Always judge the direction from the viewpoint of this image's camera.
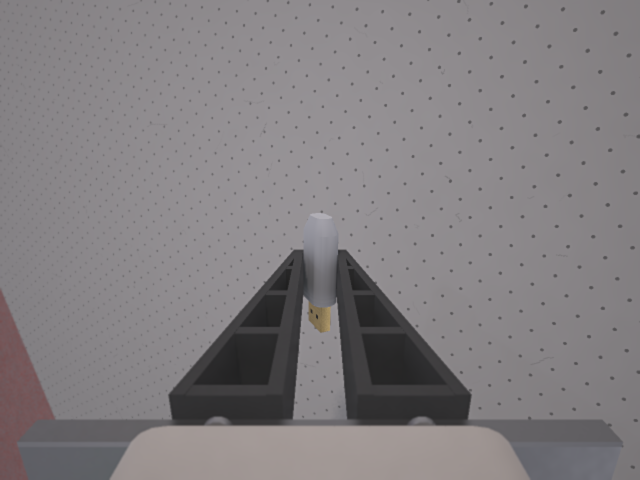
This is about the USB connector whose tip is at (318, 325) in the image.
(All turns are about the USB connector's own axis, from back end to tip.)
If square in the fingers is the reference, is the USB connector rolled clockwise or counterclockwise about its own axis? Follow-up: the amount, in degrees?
Counterclockwise, 26°
